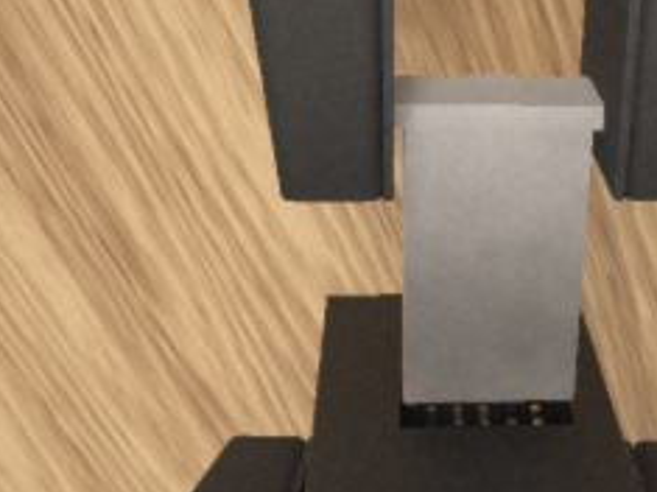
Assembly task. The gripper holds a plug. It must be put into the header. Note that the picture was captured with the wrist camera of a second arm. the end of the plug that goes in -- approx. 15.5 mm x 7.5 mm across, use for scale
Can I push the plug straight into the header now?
Yes. It's lined up and straight, so push it straight in.
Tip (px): (485, 381)
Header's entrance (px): (484, 401)
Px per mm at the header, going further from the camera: 5.8
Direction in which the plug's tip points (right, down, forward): [-0.03, 0.91, 0.41]
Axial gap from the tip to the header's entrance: 2 mm
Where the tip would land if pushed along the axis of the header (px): (484, 401)
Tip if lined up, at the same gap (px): (485, 381)
